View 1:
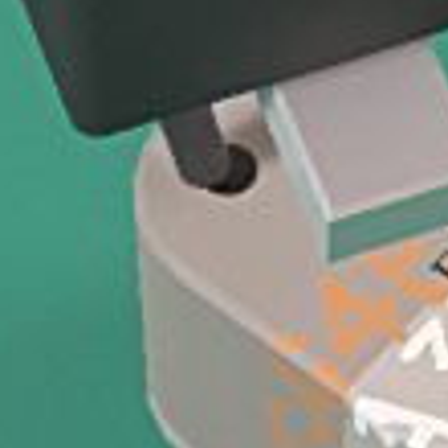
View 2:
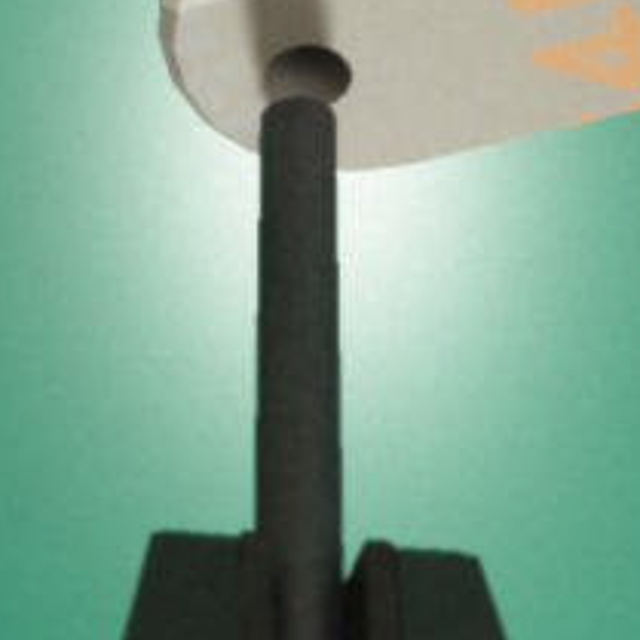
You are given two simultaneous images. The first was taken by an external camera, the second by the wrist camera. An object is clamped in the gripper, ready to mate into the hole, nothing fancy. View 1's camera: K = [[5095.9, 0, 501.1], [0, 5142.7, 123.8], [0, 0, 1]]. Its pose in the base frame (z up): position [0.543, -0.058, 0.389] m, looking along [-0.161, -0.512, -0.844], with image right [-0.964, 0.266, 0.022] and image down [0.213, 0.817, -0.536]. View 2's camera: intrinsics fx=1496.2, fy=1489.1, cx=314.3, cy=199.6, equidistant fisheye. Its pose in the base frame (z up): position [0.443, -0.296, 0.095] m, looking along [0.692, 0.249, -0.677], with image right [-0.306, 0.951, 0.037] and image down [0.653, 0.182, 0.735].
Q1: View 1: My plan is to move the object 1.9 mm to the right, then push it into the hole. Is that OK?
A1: No. Swing the object's back end 9 deg to the right and 3 deg further from the camera, pivoting on its leading end. Then make that move, and push it straight in.
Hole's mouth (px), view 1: (227, 169)
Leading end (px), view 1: (204, 164)
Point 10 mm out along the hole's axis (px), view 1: (224, 103)
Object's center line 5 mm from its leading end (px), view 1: (193, 135)
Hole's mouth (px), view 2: (308, 77)
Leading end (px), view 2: (298, 119)
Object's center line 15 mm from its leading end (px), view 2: (298, 350)
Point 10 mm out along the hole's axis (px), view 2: (314, 205)
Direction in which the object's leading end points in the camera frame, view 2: [-0.01, -0.83, 0.55]
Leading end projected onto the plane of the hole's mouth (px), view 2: (297, 101)
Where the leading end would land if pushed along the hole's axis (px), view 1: (204, 174)
